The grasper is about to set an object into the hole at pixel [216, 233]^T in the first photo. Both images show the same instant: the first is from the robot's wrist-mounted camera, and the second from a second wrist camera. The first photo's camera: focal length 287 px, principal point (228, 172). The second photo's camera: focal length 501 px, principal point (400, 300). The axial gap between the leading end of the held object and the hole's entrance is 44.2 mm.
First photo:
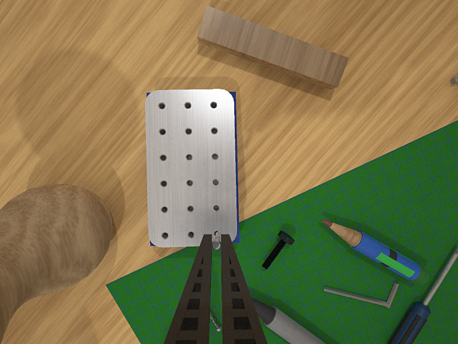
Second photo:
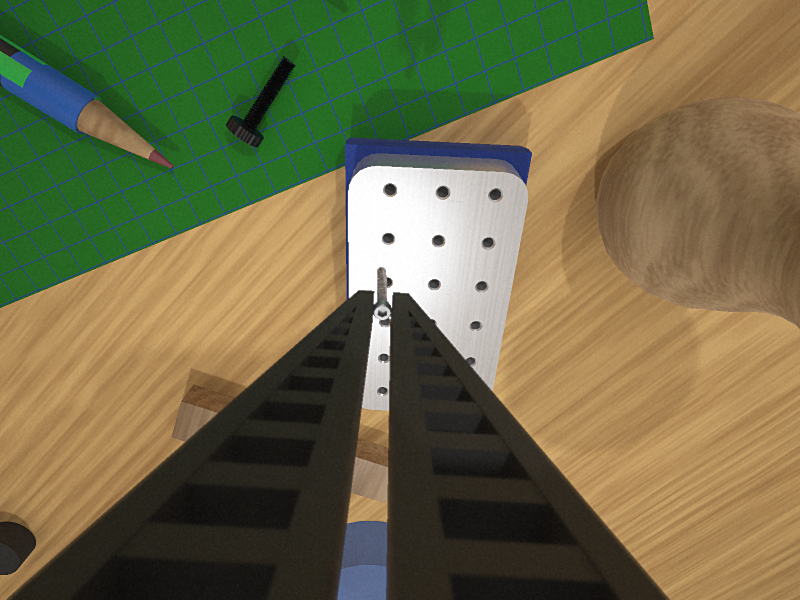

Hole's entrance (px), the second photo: (390, 190)
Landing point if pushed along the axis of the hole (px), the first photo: (218, 221)
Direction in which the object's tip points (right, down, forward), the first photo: [0.00, -0.02, 1.00]
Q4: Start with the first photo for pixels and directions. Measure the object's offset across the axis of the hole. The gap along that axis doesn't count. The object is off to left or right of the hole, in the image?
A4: Right
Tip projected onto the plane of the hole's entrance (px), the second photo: (386, 214)
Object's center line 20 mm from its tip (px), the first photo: (216, 243)
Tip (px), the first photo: (218, 234)
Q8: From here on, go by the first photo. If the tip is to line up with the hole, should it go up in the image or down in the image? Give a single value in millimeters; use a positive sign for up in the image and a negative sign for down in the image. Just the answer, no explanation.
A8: -9.4
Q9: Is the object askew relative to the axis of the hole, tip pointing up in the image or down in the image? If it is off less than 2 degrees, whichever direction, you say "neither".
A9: neither
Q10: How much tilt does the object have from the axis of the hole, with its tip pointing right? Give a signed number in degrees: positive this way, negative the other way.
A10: 3
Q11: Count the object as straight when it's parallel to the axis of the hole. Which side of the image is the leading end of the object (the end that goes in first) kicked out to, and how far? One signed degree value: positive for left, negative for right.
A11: -3°
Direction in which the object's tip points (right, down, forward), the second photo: [-0.04, -0.50, 0.86]
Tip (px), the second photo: (381, 270)
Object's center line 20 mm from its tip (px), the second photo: (382, 305)
